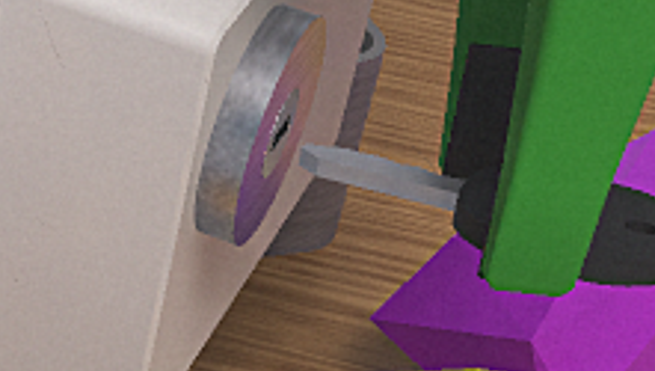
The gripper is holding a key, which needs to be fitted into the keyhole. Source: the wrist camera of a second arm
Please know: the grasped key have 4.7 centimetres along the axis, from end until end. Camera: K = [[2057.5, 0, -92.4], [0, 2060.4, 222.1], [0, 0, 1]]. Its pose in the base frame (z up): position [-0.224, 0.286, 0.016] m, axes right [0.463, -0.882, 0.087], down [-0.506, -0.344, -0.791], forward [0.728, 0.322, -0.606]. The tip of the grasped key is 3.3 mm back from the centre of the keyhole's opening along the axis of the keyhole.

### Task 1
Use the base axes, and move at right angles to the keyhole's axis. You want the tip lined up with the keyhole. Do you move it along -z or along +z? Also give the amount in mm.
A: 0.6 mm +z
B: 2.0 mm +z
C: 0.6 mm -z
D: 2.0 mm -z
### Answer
B
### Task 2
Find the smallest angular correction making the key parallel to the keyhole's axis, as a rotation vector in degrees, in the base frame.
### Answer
[6, 0, 0]
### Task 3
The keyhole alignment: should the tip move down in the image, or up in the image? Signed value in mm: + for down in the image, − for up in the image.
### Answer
-1.7
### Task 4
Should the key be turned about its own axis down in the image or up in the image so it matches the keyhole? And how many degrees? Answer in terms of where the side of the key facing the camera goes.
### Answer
Hard to tell from this view: probably between 3 degrees down and 32 degrees down. A closer look or another angle would help.
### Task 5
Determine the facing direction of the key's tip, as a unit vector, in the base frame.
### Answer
[0.00, 0.99, -0.11]
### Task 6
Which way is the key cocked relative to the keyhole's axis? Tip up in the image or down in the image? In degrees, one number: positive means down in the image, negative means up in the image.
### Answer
5
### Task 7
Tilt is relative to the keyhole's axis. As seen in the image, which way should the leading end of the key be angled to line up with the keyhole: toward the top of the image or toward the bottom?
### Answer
top
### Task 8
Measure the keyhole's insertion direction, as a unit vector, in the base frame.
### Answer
[0.00, 1.00, 0.00]
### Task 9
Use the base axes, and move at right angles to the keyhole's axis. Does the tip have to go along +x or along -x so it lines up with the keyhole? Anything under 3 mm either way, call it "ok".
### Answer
ok
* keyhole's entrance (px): (280, 132)
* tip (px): (302, 154)
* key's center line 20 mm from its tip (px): (456, 193)
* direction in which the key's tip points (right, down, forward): [-0.88, -0.26, 0.39]
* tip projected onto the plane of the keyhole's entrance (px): (277, 145)
